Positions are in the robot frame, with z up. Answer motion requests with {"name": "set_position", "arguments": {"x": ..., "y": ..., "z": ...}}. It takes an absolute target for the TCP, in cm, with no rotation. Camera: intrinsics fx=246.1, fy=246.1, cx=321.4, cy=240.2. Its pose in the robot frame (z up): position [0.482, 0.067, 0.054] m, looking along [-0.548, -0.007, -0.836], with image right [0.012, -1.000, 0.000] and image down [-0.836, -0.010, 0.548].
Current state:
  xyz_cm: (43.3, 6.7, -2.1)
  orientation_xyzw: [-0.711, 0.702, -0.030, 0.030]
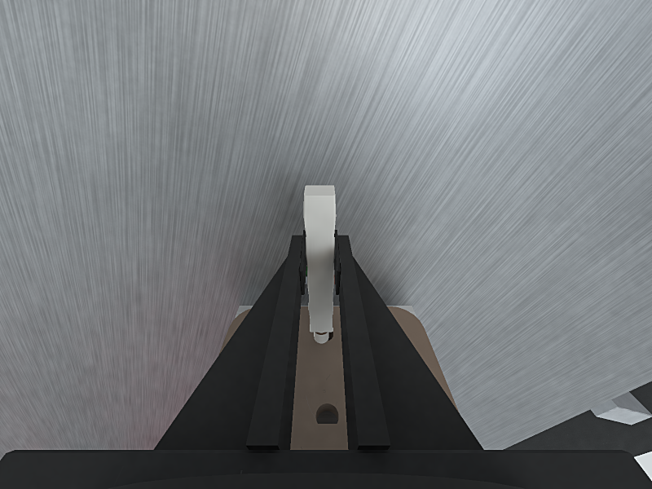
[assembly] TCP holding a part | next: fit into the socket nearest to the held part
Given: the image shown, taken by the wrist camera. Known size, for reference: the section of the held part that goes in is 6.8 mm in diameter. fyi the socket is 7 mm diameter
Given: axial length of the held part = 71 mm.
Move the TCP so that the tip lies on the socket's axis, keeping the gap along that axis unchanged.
{"name": "set_position", "arguments": {"x": 43.3, "y": 6.5, "z": -2.4}}
